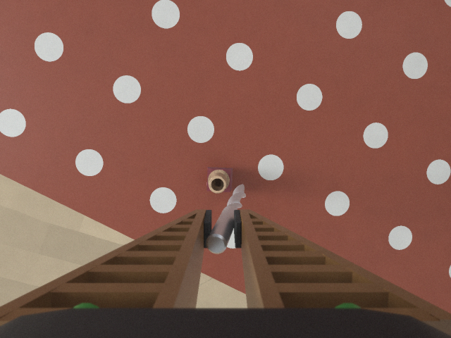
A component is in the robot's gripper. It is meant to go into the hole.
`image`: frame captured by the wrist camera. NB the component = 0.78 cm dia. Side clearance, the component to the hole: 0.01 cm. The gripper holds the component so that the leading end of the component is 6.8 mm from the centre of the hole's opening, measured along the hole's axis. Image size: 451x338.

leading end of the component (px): (241,190)
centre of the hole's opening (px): (217,184)
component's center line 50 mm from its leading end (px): (228,218)
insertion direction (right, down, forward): [0.02, -0.09, 1.00]
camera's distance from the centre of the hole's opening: 19.3 cm
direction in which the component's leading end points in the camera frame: [0.17, -0.19, 0.97]
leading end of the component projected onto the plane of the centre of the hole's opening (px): (241,188)
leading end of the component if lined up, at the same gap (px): (217,186)
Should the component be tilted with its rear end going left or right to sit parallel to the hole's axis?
right
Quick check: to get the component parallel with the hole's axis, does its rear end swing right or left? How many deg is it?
right, 9 degrees
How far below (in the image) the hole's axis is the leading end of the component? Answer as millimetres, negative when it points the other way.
2.4
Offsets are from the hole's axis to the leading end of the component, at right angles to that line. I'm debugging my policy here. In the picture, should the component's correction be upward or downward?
Upward
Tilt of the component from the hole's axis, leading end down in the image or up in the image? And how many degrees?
up, 6 degrees
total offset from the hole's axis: 15.1 mm
